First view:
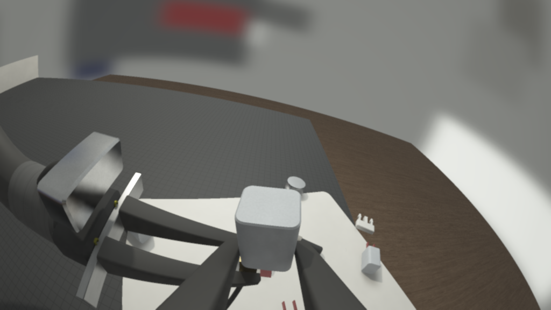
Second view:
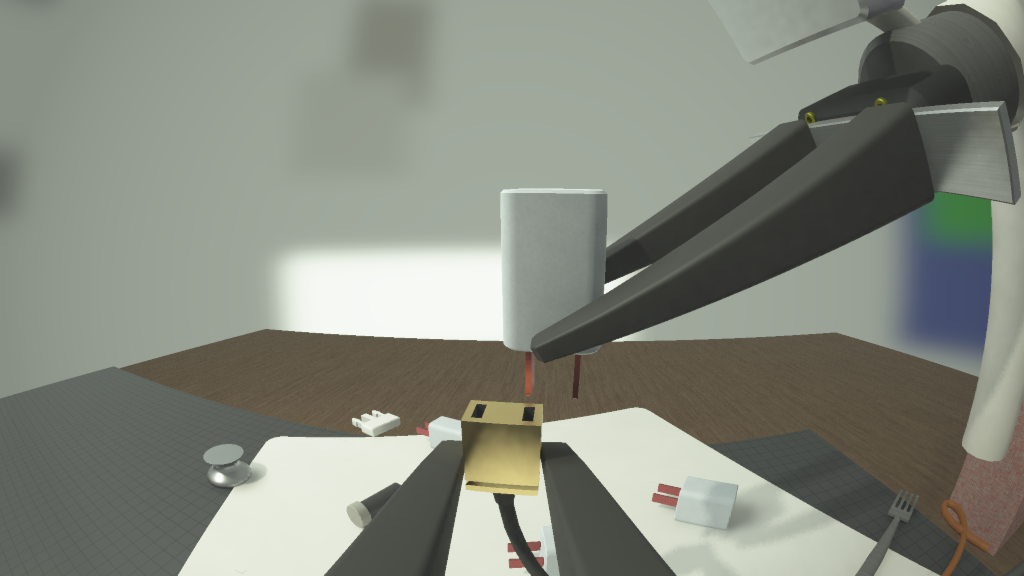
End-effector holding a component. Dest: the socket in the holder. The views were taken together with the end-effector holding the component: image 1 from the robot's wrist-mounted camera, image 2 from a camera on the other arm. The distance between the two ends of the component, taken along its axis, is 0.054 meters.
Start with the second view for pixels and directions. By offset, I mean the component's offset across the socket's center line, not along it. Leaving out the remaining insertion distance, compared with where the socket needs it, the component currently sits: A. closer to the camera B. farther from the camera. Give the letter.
B
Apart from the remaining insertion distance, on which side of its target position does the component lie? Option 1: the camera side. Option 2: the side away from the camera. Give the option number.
2
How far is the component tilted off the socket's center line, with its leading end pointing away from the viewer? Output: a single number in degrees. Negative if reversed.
+6.4
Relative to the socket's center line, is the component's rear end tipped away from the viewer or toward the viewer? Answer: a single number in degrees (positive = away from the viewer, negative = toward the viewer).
-6.4
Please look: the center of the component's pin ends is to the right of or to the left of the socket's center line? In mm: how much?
Right, 13 mm
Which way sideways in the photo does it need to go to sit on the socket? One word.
left
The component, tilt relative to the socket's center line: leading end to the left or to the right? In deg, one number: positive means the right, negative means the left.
+0.6
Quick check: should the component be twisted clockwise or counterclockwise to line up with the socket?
counterclockwise
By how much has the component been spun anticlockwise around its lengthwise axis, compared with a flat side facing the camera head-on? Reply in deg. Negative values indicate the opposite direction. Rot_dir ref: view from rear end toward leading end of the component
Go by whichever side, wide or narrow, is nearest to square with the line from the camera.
-4.7
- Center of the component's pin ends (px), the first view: (267,267)
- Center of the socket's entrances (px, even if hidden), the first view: (250,249)
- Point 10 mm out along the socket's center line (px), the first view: (251,241)
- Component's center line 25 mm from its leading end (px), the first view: (268,244)
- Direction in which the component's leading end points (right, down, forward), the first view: [-0.05, 0.86, 0.50]
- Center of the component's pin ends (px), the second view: (552,392)
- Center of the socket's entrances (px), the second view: (503,412)
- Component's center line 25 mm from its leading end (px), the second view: (555,307)
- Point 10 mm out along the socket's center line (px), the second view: (503,376)
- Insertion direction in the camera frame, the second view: [0.00, 0.99, 0.16]
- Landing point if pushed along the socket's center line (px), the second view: (552,395)
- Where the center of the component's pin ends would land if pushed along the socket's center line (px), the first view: (266,268)
